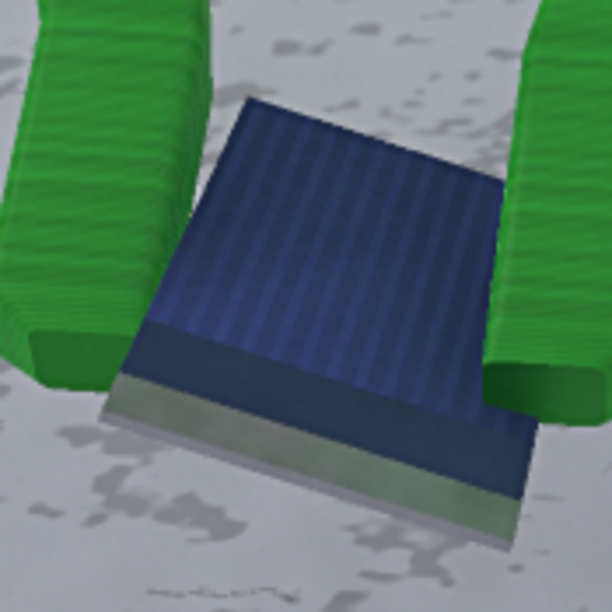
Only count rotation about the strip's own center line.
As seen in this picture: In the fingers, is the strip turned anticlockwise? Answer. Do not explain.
no
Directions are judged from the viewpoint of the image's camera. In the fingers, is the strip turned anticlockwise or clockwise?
clockwise
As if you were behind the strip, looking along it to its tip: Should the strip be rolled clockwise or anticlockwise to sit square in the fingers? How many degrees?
clockwise, 15.2 deg
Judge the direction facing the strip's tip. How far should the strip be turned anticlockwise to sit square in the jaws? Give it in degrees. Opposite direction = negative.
15.2
